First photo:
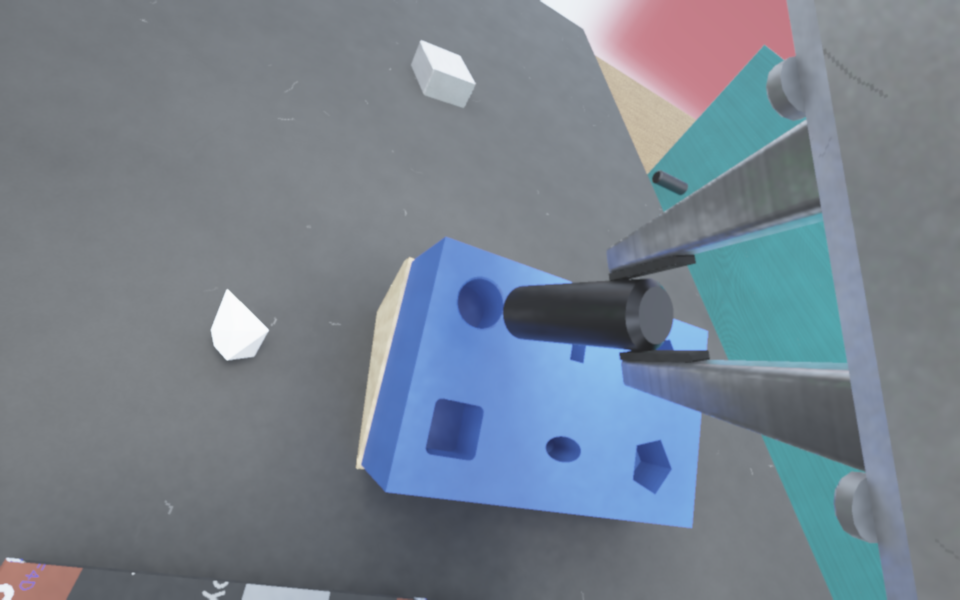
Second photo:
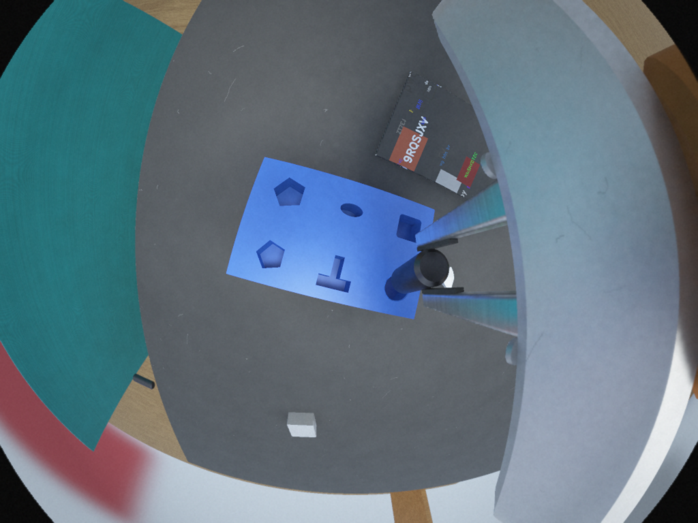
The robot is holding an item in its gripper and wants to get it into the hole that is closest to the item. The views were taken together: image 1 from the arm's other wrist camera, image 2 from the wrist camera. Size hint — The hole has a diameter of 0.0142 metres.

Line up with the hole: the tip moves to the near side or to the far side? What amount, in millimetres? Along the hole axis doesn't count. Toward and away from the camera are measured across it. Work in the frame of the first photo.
near side, 2.1 mm
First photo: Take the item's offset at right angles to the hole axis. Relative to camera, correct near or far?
Near
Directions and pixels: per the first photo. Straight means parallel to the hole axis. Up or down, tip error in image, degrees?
Up 9°
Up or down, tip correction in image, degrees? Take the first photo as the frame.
Down 9°
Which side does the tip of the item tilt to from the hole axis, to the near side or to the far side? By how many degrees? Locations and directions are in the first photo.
near side, 7°
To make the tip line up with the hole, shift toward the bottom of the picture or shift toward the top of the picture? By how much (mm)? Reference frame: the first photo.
up, 4.8 mm
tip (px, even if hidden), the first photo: (520, 312)
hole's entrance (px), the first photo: (481, 303)
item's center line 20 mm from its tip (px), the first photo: (580, 313)
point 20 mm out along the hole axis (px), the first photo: (517, 292)
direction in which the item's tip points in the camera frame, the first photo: [-0.56, 0.01, 0.83]
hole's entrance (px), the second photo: (397, 287)
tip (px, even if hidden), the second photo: (403, 280)
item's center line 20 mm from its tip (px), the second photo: (416, 274)
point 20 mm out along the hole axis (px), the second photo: (413, 288)
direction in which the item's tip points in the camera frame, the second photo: [-0.05, 0.19, 0.98]
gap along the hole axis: 15.6 mm
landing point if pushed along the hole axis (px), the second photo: (391, 280)
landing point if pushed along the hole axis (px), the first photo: (492, 318)
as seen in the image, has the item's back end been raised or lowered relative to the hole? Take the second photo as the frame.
it's been raised.
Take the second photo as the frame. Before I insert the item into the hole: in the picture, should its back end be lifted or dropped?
Dropped
